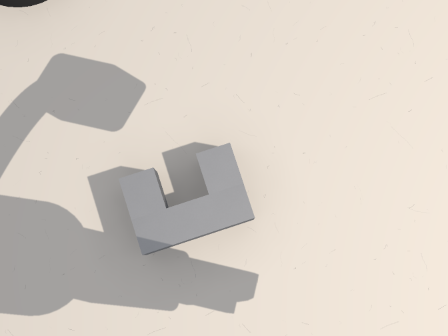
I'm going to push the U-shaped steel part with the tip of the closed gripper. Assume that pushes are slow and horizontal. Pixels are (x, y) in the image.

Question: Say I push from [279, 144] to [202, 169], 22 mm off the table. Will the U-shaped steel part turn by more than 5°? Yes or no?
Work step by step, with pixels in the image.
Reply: In the image, it goes mostly left.
The center of mass is at [189, 204].
The push's line passes above the center of mass.
Pushing left, above the center of mass, turns it counterclockwise.
Answer: Yes
